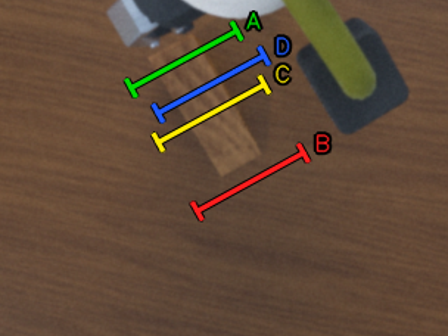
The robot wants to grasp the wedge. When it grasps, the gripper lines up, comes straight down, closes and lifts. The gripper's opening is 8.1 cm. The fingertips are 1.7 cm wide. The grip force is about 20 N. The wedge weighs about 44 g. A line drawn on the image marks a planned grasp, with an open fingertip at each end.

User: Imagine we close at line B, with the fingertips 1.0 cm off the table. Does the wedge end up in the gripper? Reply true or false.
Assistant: false
